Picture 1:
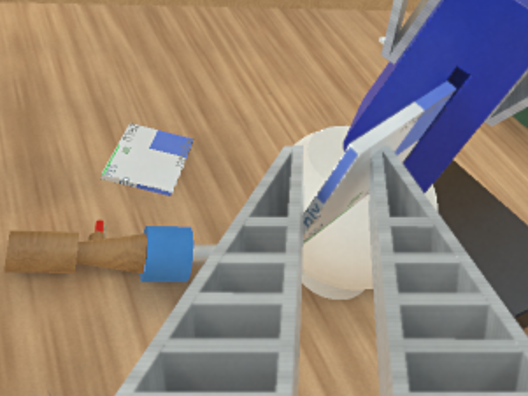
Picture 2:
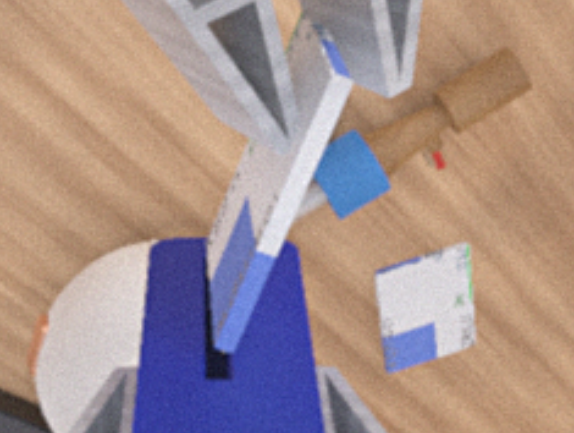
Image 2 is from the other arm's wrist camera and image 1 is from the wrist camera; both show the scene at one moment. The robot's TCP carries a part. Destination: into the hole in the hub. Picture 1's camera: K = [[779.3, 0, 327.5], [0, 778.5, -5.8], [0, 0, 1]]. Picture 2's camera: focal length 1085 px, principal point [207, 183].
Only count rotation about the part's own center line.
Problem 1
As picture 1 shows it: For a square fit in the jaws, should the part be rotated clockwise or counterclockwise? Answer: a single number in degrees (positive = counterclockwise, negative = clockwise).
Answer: +31

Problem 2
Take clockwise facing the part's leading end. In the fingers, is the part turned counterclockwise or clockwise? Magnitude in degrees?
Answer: counterclockwise, 31°

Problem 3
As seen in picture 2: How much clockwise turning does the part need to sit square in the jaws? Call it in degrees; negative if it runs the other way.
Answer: -31
